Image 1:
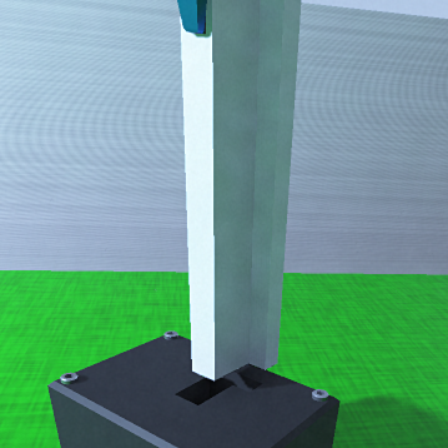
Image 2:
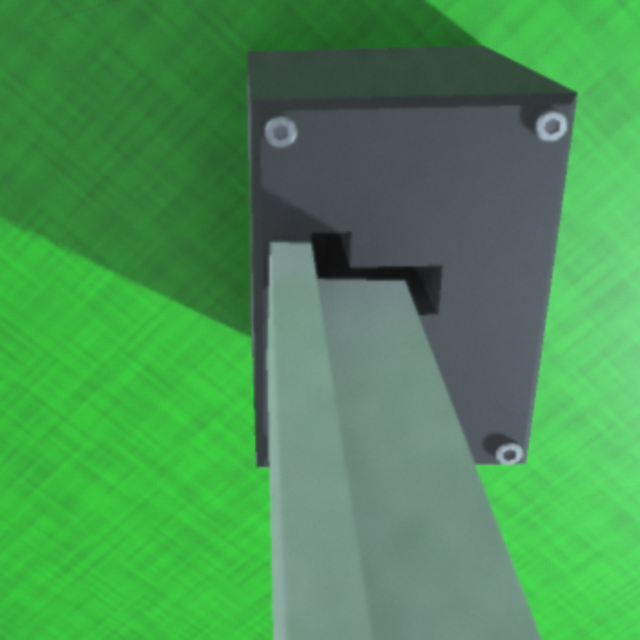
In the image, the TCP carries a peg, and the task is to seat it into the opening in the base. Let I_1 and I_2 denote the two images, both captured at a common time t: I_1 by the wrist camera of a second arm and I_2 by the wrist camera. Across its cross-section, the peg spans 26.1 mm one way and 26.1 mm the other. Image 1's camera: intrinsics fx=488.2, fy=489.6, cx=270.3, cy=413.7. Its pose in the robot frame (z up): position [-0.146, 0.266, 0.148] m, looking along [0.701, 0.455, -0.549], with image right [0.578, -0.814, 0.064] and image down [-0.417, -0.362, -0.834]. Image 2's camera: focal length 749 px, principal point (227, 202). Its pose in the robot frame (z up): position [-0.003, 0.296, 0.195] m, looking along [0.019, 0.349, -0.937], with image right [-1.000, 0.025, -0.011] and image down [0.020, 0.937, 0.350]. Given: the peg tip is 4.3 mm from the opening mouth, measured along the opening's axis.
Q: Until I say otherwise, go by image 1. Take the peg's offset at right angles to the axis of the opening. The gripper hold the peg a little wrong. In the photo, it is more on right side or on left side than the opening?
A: Right side
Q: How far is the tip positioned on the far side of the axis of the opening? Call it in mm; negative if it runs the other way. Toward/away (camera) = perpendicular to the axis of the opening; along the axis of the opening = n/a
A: 6.5
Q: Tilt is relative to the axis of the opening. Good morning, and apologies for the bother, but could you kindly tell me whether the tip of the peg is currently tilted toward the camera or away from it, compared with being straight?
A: Toward
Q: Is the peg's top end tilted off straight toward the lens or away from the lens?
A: Away from the lens, 2 degrees.
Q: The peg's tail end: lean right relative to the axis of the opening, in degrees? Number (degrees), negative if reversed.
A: 0
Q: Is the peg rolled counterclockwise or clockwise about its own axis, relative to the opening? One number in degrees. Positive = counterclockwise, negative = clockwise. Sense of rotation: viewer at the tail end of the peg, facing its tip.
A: -2
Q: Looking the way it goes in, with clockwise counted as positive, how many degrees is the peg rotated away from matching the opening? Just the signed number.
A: +2
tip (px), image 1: (228, 366)
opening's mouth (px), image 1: (211, 385)
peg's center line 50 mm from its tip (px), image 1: (229, 223)
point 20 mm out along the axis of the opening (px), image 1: (211, 334)
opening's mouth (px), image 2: (375, 291)
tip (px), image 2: (334, 300)
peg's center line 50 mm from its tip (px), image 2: (370, 484)
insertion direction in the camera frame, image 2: [0.01, -0.35, 0.94]
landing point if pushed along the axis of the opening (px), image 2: (332, 291)
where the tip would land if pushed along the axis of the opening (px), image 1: (227, 376)
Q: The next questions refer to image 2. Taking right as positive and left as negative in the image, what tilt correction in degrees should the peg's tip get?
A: -2°
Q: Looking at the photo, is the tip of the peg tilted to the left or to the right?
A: To the right.
